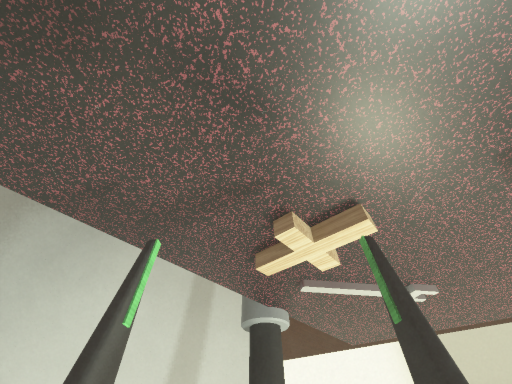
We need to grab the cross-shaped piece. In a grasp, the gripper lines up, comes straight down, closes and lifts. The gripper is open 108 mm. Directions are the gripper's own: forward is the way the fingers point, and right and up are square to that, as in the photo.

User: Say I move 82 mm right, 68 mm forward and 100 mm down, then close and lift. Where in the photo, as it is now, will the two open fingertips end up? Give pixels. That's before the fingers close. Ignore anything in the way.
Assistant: (284, 240) and (384, 238)

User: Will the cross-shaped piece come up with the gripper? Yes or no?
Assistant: Yes

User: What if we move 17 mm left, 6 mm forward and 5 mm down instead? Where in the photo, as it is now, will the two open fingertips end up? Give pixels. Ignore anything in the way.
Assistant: (136, 238) and (324, 235)

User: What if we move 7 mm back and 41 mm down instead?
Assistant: (176, 287) and (344, 285)

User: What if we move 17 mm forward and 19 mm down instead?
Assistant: (177, 236) and (341, 233)

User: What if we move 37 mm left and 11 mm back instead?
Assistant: (79, 261) and (293, 258)

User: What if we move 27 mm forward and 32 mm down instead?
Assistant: (186, 235) and (333, 233)

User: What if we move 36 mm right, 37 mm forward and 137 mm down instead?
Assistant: (243, 284) and (342, 283)

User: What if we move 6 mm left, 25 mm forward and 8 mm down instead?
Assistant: (167, 216) and (333, 213)
